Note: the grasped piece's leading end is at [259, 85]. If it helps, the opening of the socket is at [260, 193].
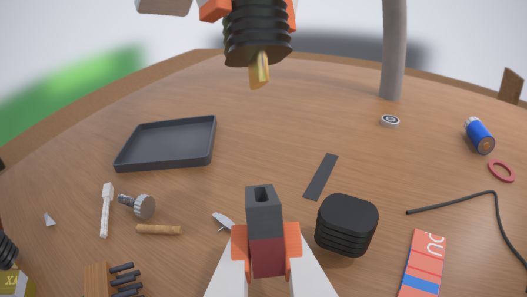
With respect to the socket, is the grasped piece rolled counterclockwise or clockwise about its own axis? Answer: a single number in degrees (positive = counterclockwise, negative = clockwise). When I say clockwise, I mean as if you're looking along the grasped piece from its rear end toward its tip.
10
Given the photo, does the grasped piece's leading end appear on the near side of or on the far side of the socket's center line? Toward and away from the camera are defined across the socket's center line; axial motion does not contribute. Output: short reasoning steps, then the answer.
Tip at [259, 85], socket at [260, 193]
Gap along the axis ≈ 56.0 mm
Pushed straight in, it lands at [267, 189]
Its miss has a component of 4.0 px to the far side
Scale that way ≈ 0.5 px/mm
Offset = 4.0 / 0.5 = 8.0 mm
So: Far side
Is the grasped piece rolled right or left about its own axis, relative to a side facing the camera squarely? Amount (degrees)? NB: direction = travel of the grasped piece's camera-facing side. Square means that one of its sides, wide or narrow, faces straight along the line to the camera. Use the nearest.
Right, 14°
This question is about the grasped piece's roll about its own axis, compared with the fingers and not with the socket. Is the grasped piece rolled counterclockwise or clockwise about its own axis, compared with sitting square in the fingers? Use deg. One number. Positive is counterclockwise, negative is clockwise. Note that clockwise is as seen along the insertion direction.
-30
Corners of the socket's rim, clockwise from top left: [253, 187], [264, 186], [269, 201], [255, 202]
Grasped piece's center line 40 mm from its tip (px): [253, 17]
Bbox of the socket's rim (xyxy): [253, 186, 269, 202]
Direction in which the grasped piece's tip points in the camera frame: [0.09, 0.99, 0.10]
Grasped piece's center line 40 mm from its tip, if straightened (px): [253, 17]
